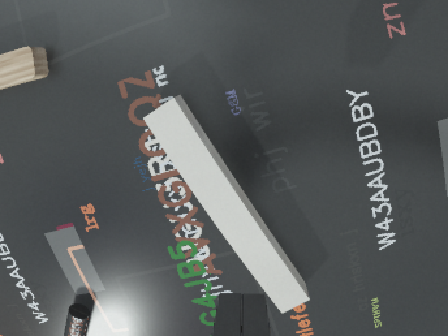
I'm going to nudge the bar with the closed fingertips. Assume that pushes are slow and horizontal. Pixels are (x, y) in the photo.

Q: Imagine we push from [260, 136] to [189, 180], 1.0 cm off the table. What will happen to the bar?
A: It slides, and turns counterclockwise by about 25° (seen from above).
